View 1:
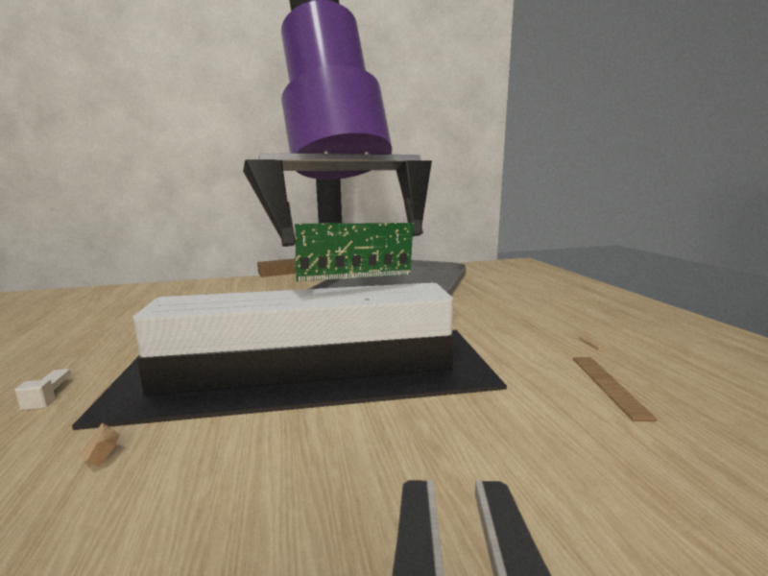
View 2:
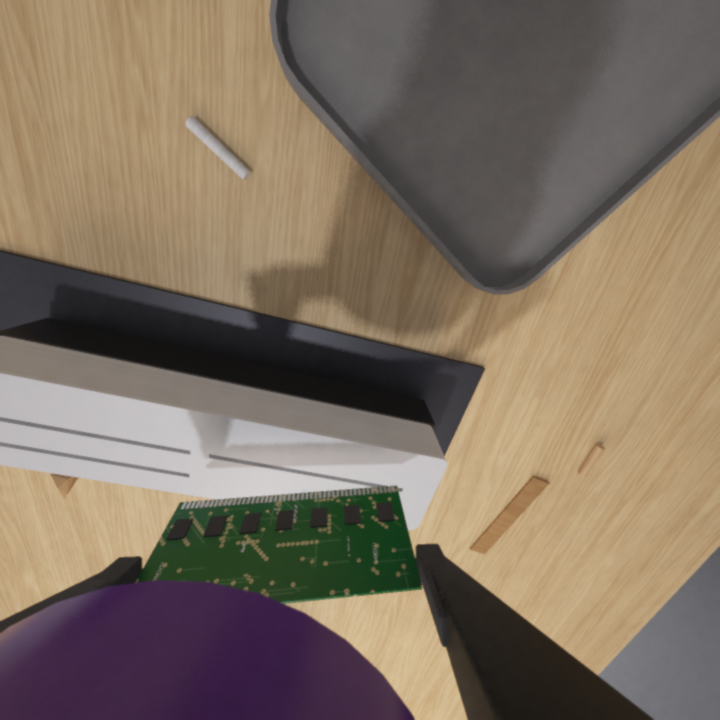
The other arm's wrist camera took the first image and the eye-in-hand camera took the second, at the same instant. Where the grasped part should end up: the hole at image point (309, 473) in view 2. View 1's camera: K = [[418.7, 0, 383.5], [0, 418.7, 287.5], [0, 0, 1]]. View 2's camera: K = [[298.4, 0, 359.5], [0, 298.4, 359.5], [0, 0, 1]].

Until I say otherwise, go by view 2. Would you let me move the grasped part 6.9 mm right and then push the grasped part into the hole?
Not yet. Tilt the grasped part's rear end 3° left, pivoting on its leading end. Turn it 16° clockwise, as seen from its rear end. Then make that move, and push it straight in.
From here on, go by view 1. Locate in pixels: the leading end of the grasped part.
(356, 277)
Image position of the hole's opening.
(365, 294)
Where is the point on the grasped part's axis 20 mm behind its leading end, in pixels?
(357, 253)
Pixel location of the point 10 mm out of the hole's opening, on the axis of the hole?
(364, 282)
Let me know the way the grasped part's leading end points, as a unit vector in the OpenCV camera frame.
[-0.04, 0.96, 0.26]
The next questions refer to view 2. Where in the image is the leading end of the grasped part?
(291, 494)
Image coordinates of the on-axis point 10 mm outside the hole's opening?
(307, 489)
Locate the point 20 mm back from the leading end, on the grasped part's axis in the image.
(285, 535)
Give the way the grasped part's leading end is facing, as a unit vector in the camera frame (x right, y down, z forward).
[-0.08, -0.40, 0.91]
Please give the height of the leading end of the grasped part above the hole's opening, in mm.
14.4
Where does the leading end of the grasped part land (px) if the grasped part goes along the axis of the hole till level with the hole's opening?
(296, 471)
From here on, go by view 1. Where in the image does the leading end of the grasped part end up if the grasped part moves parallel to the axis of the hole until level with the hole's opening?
(356, 294)
